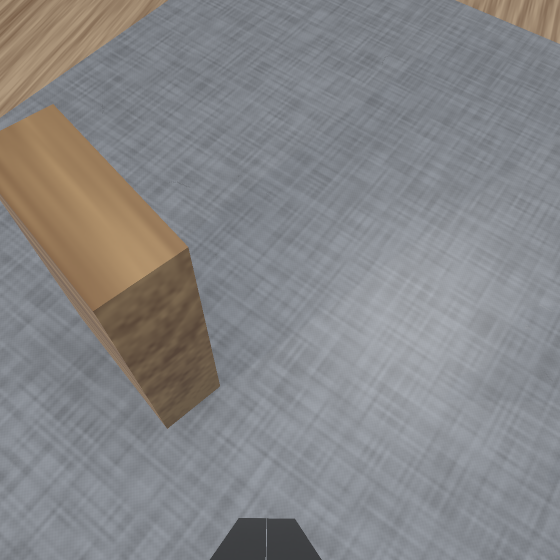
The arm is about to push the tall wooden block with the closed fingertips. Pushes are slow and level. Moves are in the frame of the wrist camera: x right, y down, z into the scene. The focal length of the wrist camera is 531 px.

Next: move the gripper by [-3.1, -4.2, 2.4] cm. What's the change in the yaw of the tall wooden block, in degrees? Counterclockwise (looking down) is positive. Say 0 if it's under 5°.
0
